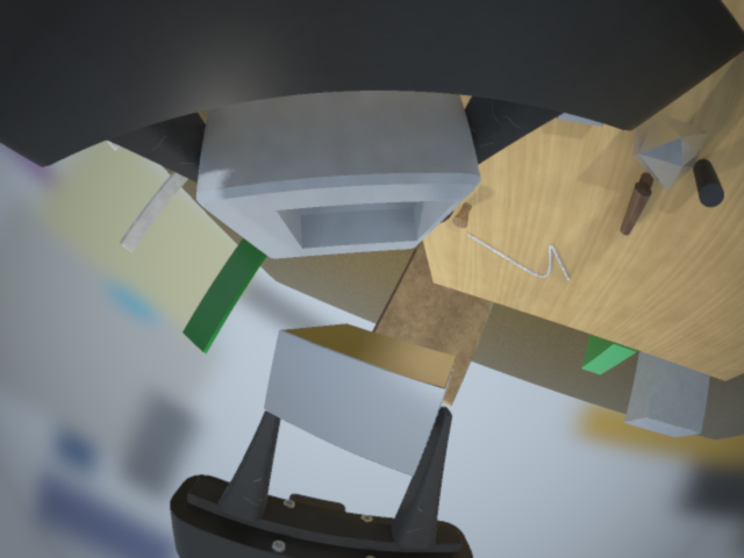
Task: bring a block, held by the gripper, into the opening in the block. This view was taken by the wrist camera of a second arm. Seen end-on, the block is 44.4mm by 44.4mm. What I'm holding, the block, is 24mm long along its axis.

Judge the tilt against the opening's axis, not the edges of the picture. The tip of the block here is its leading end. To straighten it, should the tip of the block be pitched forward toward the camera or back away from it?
The tip should be pitched back away from the camera.

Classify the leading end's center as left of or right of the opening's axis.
Right

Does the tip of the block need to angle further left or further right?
Further left

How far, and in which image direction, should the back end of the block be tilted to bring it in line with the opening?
19° to the right

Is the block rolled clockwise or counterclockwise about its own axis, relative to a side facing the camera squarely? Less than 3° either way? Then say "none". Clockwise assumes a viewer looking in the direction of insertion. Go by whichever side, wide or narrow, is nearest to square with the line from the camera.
Counterclockwise

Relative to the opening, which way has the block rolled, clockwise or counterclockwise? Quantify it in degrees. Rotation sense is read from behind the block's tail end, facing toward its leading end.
Counterclockwise, 24°

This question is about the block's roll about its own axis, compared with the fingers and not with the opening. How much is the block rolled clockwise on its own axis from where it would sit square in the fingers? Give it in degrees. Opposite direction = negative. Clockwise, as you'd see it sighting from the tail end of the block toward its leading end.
-24
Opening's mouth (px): (363, 228)
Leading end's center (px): (381, 347)
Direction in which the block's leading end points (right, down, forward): [0.25, -0.97, 0.01]
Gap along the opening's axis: 0.0371 m
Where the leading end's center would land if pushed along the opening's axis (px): (371, 227)
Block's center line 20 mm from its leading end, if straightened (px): (387, 409)
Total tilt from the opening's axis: 20°
